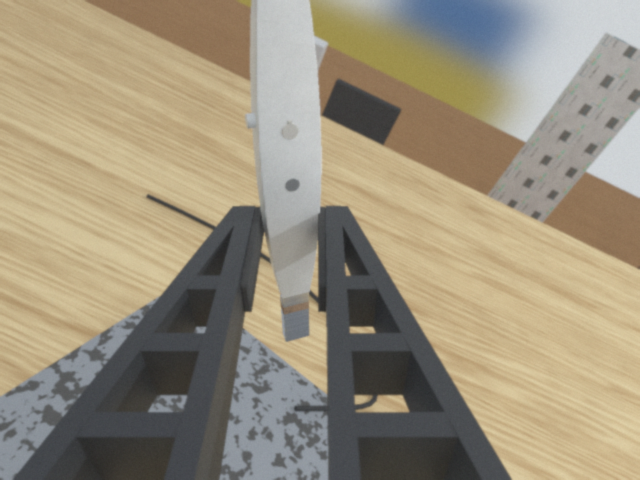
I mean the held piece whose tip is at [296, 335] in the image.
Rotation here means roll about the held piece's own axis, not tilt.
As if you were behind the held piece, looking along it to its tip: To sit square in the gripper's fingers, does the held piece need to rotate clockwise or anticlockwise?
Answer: clockwise
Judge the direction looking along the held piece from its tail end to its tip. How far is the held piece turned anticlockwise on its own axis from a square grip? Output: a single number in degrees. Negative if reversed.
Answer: 19
